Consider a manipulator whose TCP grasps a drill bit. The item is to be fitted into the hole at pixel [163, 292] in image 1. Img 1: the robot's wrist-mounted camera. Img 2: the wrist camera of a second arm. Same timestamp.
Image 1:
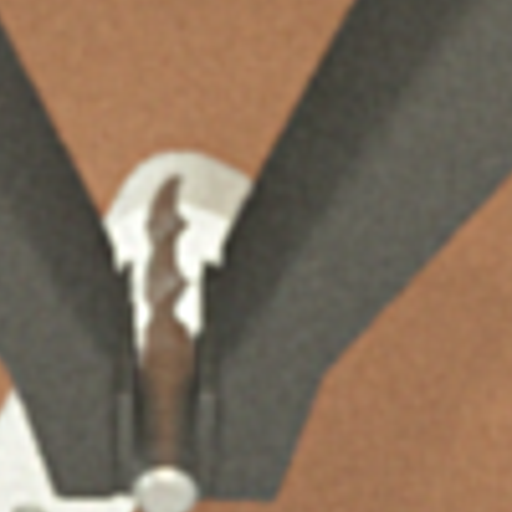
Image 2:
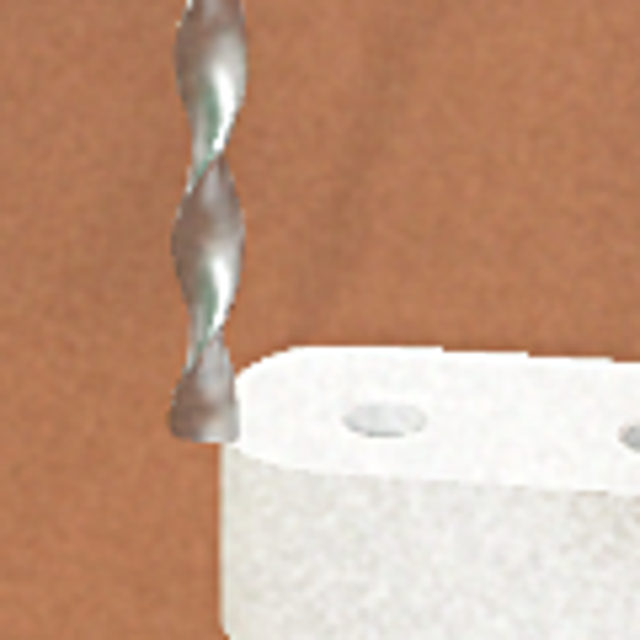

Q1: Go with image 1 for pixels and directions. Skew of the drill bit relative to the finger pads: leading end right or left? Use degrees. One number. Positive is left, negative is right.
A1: 0

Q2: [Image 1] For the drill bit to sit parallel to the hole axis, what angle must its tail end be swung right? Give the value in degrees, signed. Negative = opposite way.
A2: -6

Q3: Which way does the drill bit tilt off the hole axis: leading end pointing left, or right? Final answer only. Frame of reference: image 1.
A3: left

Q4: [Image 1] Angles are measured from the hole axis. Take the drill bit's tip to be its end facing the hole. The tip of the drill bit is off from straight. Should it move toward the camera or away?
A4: away

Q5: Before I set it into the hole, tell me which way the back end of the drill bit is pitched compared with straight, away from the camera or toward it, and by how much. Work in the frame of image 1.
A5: Away from the camera by 2°

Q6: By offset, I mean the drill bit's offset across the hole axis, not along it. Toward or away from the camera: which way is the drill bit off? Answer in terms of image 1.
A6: Toward the camera

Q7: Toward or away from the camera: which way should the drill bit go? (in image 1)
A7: Away from the camera
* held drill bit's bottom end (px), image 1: (168, 190)
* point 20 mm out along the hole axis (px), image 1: (143, 373)
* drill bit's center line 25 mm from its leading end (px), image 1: (167, 298)
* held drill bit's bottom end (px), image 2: (204, 436)
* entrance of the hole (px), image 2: (386, 415)
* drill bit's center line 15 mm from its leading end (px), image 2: (207, 230)
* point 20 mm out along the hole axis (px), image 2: (391, 150)
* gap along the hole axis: 0.3 mm
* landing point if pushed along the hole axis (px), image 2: (204, 440)
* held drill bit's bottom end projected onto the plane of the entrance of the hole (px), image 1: (168, 189)

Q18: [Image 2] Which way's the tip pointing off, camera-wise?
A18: Toward the camera.

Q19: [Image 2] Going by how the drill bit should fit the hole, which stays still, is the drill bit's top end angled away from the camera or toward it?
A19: The top end is angled 6 degrees away from the camera.
